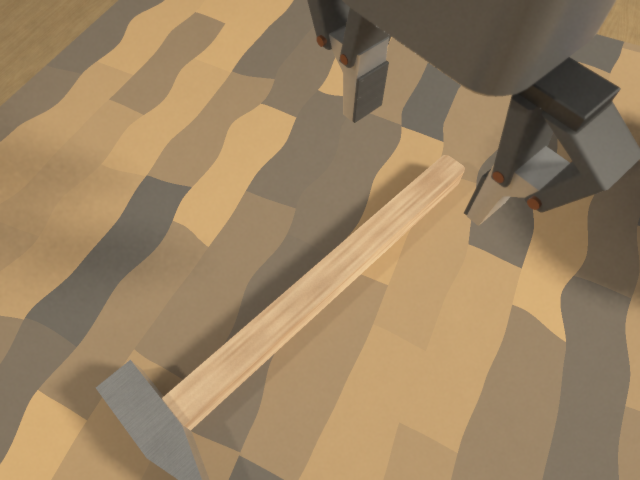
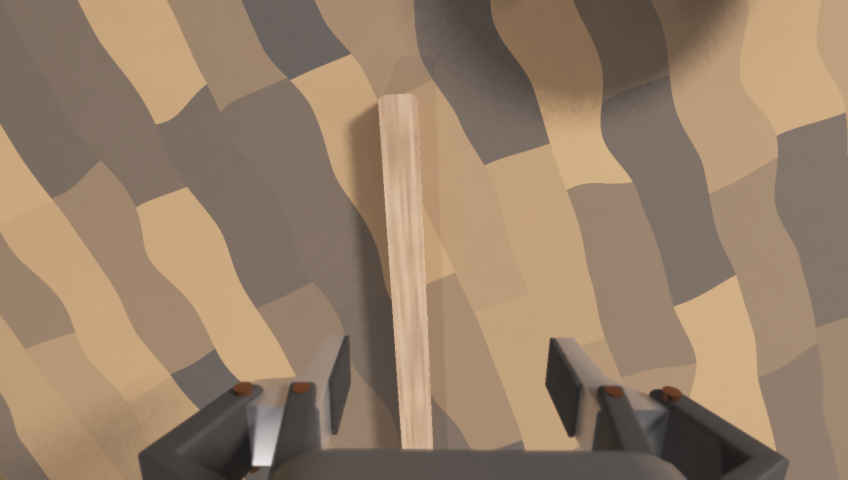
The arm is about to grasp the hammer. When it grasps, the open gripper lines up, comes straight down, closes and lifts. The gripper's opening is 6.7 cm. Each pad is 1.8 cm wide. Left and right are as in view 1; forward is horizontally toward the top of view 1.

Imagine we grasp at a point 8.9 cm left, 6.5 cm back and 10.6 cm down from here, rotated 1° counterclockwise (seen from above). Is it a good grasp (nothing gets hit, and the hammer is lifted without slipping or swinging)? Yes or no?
Yes
